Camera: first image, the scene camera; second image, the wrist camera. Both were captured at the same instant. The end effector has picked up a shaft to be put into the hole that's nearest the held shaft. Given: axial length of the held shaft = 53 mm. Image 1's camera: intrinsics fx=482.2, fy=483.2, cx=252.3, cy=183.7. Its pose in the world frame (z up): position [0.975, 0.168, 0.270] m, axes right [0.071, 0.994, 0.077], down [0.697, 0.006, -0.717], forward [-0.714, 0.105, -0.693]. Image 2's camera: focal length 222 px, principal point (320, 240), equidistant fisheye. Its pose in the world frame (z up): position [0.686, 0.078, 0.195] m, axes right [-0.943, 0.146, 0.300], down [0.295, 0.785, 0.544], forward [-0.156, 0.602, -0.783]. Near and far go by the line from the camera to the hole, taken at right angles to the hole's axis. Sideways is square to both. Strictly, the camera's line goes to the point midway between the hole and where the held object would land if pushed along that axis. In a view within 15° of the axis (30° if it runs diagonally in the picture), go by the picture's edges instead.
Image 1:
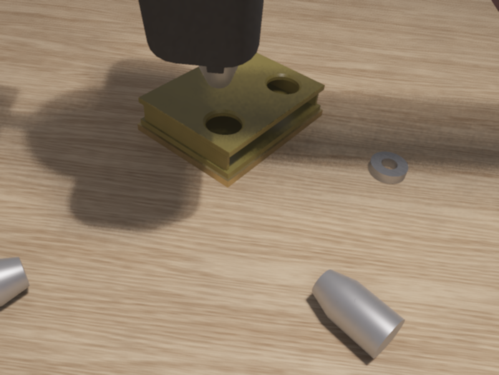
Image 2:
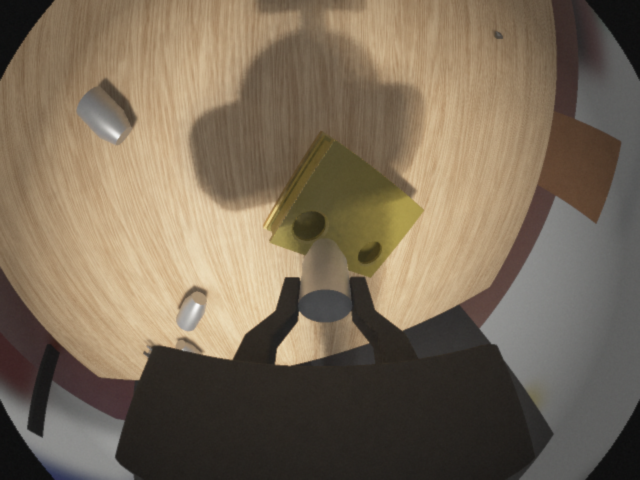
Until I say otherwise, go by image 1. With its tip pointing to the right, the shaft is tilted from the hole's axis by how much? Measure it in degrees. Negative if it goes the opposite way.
2

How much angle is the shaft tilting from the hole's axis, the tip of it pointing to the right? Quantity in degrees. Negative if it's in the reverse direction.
2

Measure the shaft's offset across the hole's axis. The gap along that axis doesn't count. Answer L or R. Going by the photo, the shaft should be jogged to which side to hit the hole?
R

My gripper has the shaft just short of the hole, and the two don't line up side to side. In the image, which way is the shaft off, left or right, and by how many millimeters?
Left, 5.3 mm

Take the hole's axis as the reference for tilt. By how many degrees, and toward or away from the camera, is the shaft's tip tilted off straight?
18 degrees, away from the camera.

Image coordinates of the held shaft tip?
(218, 78)

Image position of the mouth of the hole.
(224, 121)

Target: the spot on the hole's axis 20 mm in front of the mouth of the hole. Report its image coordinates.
(224, 101)

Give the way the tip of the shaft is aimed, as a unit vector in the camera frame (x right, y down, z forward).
[-0.04, 0.47, 0.88]

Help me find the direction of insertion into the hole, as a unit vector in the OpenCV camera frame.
[-0.08, 0.72, 0.69]

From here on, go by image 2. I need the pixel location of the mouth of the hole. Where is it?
(310, 227)

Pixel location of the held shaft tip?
(324, 249)

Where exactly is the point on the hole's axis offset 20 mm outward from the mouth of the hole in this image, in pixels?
(317, 240)

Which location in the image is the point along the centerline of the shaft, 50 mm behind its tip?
(325, 303)

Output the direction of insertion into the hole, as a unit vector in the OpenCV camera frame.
[-0.30, -0.54, 0.78]

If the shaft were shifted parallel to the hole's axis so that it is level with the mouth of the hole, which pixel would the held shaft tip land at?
(310, 222)

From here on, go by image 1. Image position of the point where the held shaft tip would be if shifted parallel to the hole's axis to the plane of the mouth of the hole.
(217, 121)

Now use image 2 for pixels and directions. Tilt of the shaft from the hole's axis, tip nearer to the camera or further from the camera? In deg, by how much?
Further, 8°

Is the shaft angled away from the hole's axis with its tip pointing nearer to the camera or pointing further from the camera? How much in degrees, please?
Further, 8°
